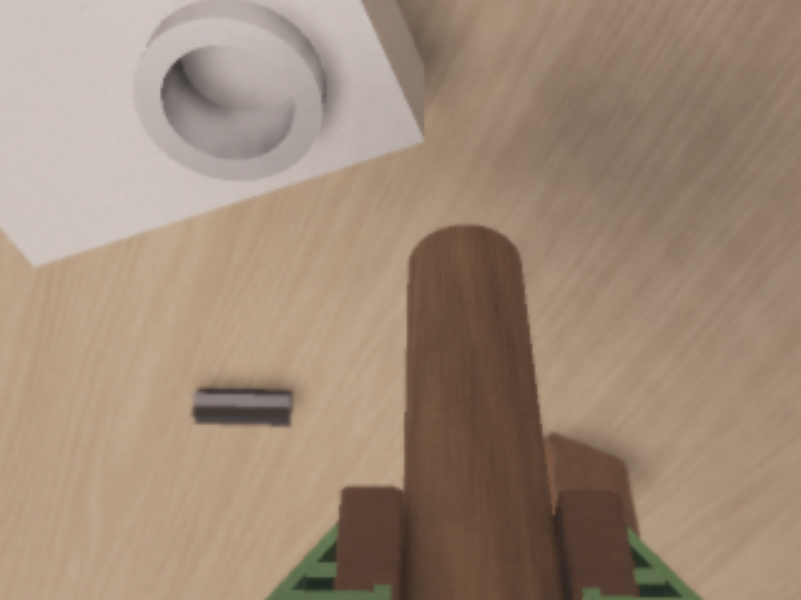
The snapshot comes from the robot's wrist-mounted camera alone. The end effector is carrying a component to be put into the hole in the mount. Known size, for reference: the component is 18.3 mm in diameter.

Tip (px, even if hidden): (464, 261)
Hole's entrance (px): (228, 105)
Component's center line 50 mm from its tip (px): (478, 534)
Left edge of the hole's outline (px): (160, 97)
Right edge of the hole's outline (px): (294, 112)
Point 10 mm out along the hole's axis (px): (217, 139)
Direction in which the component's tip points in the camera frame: [0.02, -0.64, 0.77]
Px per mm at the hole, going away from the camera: 5.3
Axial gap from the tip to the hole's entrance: 15.6 mm
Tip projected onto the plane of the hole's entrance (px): (461, 202)
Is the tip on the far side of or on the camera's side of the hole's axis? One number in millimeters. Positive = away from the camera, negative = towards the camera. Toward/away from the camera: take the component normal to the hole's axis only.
+14.4
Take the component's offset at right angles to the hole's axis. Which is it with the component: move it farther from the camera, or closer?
Move it closer to the camera, 14.4 mm.
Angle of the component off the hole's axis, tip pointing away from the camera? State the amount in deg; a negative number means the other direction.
0.0
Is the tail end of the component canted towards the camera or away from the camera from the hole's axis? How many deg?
0.0°
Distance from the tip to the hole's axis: 43.1 mm
